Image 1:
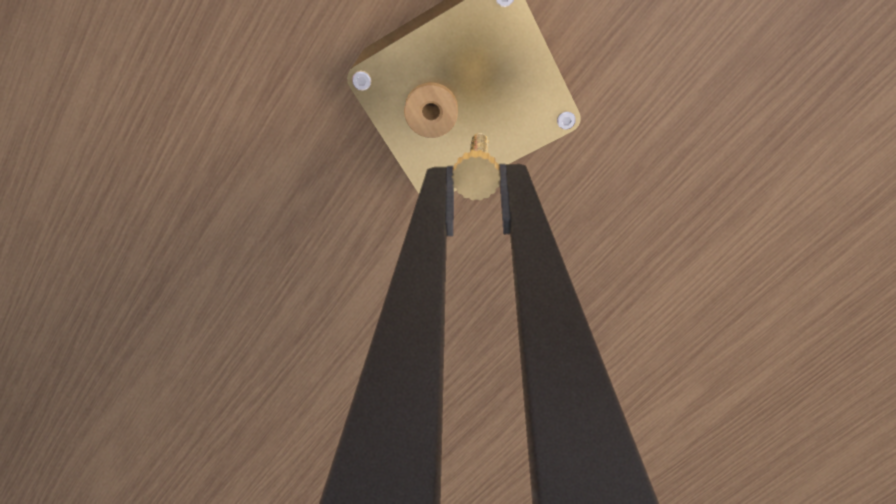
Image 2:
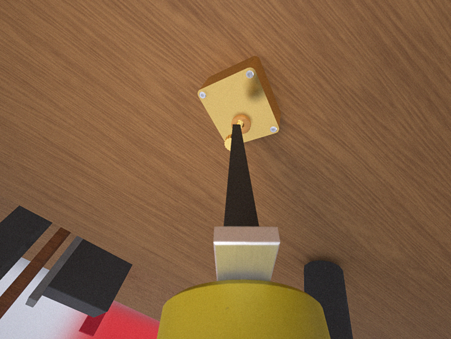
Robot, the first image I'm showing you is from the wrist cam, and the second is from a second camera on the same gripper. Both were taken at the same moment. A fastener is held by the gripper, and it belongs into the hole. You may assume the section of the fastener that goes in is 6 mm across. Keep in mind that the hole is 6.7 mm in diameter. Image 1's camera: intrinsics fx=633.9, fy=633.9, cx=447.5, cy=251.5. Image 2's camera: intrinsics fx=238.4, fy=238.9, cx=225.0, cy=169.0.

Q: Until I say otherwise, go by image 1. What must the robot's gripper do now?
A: Tilt the fastener's tail end 3° to the right, pivoting on its tip. Move the fastener 18 mm to the left and 1 mm nearer to the camera. Then push it straight in.
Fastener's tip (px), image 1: x=479, y=140
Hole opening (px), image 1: x=430, y=112
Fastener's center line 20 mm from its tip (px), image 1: x=477, y=163
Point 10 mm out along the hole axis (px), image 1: x=429, y=121
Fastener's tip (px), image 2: x=239, y=122
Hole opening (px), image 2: x=240, y=125
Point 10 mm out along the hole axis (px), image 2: x=238, y=130
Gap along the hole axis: 24 mm
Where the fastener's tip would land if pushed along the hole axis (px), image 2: x=244, y=110
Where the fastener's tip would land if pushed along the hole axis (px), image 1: x=478, y=118
